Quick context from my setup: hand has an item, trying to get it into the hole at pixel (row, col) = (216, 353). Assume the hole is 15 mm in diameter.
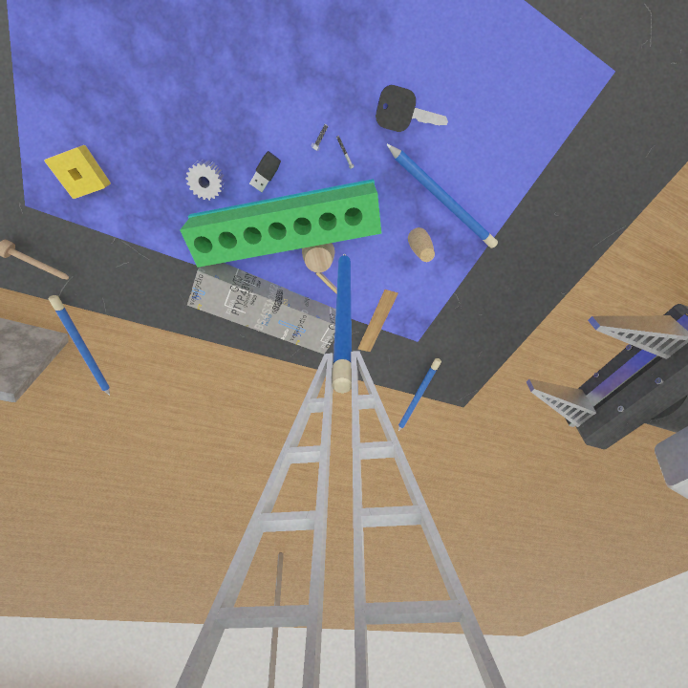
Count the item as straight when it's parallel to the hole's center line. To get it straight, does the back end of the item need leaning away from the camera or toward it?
Away from the camera

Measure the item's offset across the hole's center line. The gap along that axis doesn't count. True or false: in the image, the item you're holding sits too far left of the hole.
True

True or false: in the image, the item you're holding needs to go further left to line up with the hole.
False

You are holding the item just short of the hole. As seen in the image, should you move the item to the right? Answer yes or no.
Yes

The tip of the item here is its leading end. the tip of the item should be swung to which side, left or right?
left

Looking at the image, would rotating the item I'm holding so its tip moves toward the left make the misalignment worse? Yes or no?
No

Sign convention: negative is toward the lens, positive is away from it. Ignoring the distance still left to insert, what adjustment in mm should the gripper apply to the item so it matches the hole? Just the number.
-9.6
